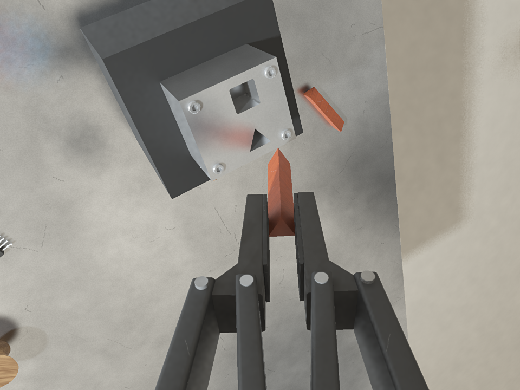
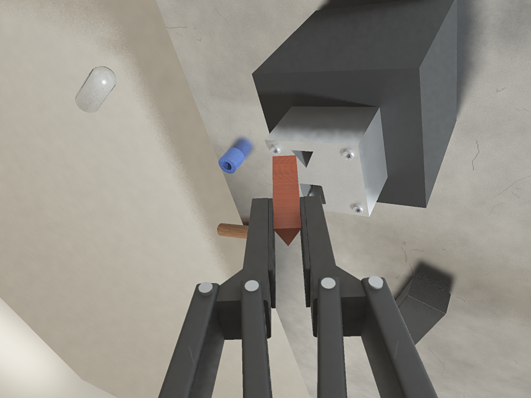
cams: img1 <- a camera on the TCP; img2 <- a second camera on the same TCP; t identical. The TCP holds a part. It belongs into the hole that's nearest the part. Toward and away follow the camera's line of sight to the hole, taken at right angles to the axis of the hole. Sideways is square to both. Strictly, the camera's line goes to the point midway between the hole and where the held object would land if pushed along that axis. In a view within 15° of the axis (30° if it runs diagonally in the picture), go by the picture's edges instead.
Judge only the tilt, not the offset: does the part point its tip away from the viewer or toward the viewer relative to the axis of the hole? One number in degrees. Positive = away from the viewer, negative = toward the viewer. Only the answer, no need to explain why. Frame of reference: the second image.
+19

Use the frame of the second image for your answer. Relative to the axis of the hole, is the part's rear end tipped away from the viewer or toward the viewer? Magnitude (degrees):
toward, 19°

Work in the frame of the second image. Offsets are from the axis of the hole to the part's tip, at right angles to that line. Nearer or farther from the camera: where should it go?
farther

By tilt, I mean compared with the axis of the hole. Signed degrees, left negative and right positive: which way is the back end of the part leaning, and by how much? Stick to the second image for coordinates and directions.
+20°

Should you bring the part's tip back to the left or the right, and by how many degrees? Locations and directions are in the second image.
The right, 20°

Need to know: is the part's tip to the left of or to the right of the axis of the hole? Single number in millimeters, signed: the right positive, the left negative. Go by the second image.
-6.6

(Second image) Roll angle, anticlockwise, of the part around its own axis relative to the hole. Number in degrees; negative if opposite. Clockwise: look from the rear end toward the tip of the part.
-11

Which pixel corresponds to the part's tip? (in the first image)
(278, 158)

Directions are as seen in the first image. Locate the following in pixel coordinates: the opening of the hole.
(258, 140)

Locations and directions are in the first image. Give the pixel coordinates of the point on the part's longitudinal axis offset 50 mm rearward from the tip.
(281, 224)

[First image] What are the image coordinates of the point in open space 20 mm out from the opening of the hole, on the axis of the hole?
(276, 155)

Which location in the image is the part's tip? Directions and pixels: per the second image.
(284, 161)

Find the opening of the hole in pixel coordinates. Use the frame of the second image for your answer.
(303, 156)

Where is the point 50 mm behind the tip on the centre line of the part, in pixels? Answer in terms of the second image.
(287, 227)

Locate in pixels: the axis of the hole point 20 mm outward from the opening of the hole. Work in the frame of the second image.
(287, 179)

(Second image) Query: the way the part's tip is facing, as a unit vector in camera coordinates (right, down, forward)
[0.01, -0.62, 0.78]

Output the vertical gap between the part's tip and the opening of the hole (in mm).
13.9 mm

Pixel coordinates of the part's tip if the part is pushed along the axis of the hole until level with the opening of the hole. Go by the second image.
(295, 145)

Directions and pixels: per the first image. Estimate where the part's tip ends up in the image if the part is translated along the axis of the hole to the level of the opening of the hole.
(266, 148)
